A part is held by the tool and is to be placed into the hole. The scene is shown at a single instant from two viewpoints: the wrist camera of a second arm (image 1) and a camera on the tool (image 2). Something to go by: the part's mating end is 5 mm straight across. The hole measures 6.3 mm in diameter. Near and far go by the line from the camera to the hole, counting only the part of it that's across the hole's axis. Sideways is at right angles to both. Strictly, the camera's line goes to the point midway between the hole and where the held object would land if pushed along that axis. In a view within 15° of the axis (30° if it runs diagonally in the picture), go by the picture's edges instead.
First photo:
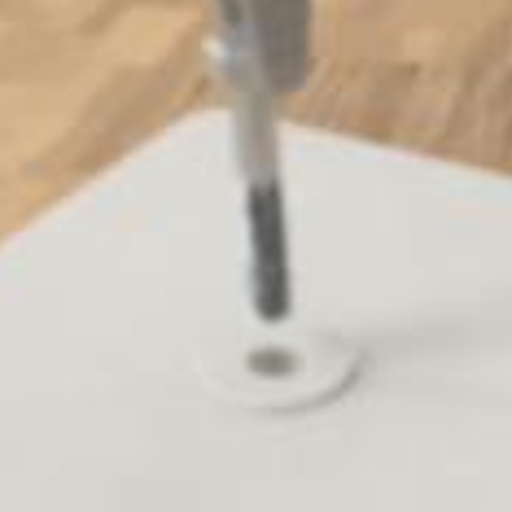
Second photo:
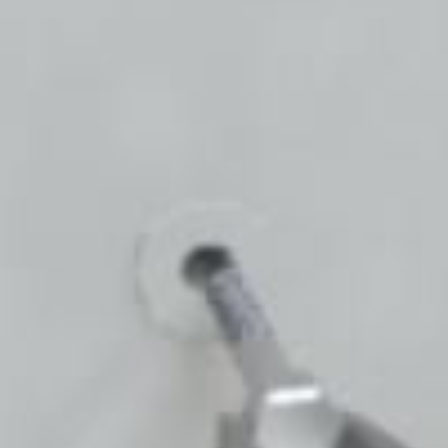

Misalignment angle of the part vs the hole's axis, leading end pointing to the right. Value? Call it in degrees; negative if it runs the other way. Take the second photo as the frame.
0
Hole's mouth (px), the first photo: (277, 359)
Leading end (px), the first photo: (270, 312)
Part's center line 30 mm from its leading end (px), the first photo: (249, 59)
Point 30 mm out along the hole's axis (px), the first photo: (256, 109)
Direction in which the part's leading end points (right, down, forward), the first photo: [0.07, 0.91, 0.40]
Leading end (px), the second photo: (224, 289)
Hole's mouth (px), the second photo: (209, 271)
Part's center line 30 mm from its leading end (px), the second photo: (290, 420)
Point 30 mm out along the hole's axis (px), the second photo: (268, 393)
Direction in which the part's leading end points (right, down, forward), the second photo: [0.01, -0.24, 0.97]
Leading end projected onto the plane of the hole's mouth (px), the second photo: (215, 270)
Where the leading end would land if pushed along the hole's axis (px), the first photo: (274, 356)
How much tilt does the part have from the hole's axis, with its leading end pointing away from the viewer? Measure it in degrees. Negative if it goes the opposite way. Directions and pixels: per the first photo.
0
